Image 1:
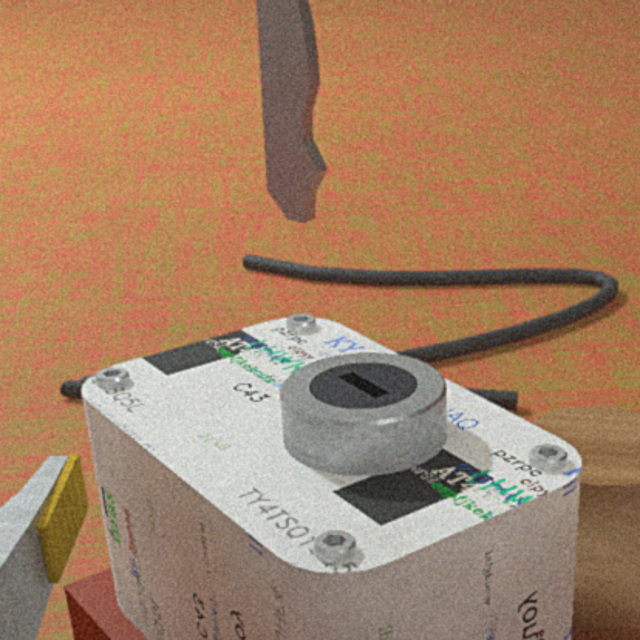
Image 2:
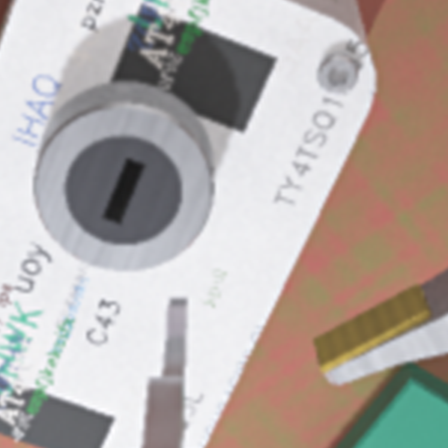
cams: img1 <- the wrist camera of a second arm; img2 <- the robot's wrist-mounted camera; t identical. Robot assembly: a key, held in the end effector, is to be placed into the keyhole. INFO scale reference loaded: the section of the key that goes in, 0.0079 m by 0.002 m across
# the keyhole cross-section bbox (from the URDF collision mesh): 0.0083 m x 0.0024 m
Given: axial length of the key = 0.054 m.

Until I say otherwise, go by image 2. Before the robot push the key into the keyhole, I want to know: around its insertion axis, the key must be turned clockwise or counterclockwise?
Clockwise

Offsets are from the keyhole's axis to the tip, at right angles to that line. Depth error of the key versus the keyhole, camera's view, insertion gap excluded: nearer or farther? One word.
farther

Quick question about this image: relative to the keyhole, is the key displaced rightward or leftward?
It's displaced rightward.
